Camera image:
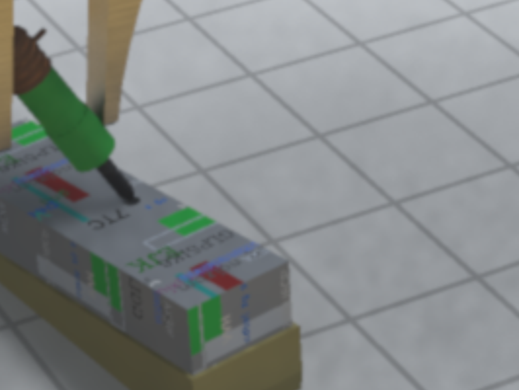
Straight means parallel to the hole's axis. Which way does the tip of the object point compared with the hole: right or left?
Right
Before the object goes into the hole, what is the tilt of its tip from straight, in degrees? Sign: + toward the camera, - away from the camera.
-8°
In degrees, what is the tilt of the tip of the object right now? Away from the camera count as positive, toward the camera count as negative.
+8°
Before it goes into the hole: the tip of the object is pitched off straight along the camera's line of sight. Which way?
Away from the lens
